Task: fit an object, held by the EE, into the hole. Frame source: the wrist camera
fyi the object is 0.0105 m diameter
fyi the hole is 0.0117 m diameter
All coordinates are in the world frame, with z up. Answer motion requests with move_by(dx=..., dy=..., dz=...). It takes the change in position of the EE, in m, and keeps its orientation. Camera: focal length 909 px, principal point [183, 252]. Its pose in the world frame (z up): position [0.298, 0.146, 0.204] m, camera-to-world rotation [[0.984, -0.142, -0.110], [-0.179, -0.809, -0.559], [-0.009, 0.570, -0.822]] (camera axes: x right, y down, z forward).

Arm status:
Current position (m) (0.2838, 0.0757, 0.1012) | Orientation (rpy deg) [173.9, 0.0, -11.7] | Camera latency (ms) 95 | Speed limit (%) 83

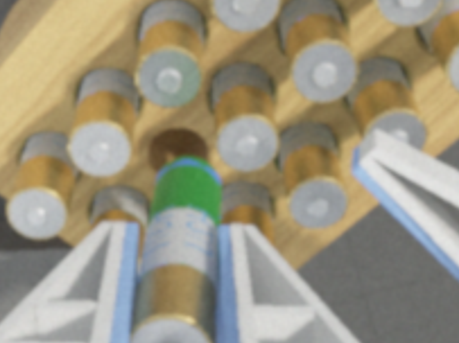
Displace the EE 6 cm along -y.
move_by(dx=0.0000, dy=-0.0600, dz=0.0000)
